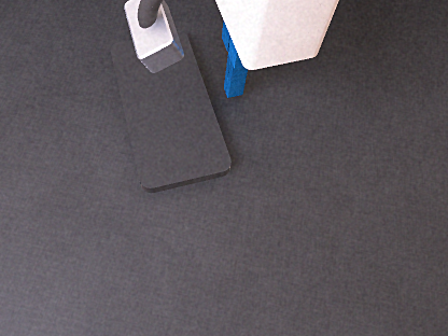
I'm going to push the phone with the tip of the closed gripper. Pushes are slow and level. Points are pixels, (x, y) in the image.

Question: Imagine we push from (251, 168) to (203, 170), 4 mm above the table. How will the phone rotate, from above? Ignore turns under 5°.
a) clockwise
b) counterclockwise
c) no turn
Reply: a

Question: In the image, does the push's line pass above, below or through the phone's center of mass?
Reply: Below it

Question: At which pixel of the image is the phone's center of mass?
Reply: (166, 103)
